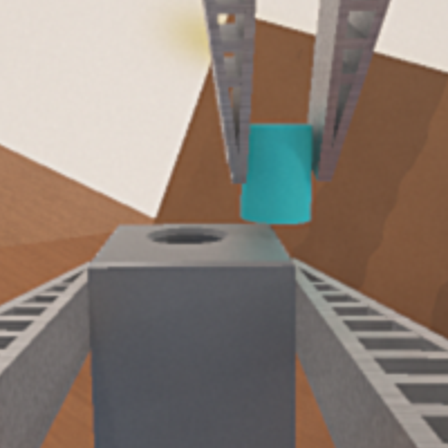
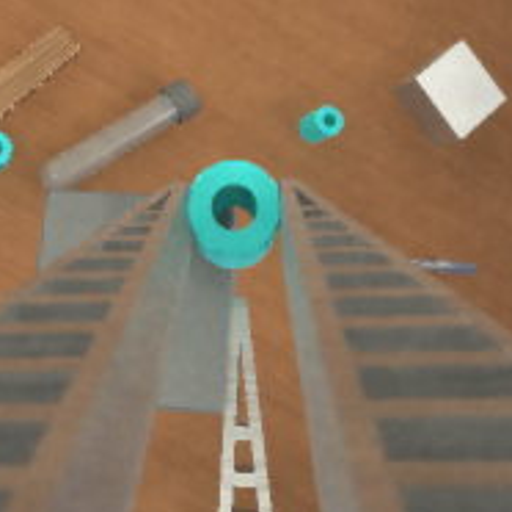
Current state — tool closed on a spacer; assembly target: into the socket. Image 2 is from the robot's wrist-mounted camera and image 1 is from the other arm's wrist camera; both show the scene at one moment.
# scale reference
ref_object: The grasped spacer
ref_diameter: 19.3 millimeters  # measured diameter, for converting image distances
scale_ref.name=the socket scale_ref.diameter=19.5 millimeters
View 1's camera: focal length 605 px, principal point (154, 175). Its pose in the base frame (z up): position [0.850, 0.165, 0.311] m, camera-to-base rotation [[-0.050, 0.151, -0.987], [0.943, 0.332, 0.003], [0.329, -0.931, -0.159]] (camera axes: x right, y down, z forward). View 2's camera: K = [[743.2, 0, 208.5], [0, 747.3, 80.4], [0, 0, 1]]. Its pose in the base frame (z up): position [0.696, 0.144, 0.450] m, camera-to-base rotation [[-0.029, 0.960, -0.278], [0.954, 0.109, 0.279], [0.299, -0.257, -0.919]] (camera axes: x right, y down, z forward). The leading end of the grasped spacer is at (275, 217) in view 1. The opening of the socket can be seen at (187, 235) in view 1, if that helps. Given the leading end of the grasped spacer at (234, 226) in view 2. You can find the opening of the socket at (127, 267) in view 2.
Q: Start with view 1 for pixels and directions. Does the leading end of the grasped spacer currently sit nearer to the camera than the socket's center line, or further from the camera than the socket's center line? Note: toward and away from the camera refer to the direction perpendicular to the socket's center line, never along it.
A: further
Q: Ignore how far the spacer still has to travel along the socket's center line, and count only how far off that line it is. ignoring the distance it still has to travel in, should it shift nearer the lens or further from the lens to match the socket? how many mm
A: nearer the lens, 11.5 mm
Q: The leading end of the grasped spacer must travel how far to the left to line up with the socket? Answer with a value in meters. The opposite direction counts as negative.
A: 0.0242
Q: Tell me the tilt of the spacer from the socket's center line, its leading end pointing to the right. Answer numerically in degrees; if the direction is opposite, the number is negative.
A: -2
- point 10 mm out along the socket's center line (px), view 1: (186, 198)
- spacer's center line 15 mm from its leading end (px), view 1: (276, 165)
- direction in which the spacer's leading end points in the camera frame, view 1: [0.00, 0.99, 0.10]
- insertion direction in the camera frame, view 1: [0.03, 0.99, 0.10]
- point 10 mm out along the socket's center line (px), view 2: (119, 262)
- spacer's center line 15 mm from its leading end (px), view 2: (234, 216)
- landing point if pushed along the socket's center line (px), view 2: (234, 227)
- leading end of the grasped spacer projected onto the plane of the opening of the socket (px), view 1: (275, 227)
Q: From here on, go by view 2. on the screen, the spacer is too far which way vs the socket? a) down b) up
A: b
